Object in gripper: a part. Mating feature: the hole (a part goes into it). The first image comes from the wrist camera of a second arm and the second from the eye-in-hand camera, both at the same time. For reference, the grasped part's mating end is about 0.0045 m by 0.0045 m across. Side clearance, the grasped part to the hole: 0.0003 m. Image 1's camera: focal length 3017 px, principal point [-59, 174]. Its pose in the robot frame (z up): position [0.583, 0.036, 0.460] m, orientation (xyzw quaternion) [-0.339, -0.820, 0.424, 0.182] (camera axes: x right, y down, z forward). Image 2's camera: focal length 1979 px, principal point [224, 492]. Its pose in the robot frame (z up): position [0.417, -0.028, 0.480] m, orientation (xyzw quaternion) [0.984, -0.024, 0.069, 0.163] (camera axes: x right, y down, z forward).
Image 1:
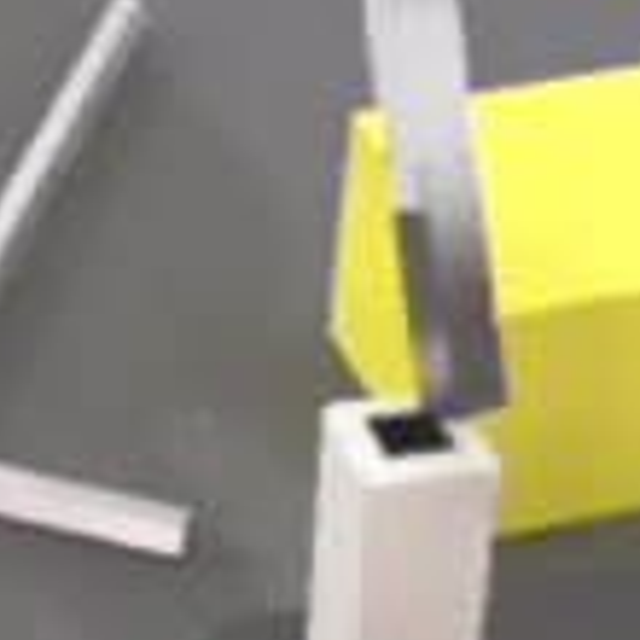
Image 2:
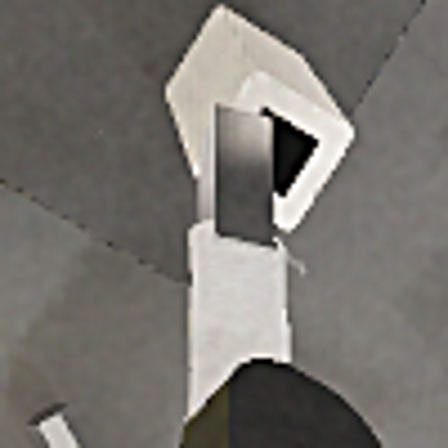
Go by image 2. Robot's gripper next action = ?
Tilt the part's back end 5° right and 18° up in the image, pivoting on its tip. Twist it 17° clockwise, as seen from its back end. Shift the part 0.0033 m right and 0.0020 m down in the image. Then slide it straight in.
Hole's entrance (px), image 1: [410, 433]
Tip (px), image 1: [463, 407]
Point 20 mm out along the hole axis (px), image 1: [431, 186]
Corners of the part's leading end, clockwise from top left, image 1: [418, 410], [469, 392], [509, 405], [457, 423]
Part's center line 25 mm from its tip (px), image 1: [418, 62]
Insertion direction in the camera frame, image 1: [0.01, 0.87, 0.50]
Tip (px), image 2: [234, 133]
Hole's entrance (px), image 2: [273, 152]
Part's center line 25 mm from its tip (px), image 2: [238, 322]
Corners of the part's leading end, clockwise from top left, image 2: [214, 102], [270, 116], [253, 164], [198, 150]
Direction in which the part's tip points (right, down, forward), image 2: [-0.01, -0.66, 0.75]
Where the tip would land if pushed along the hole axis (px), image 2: [232, 129]
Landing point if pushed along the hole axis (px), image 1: [461, 425]
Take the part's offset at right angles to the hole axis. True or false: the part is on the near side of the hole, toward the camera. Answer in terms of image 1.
False
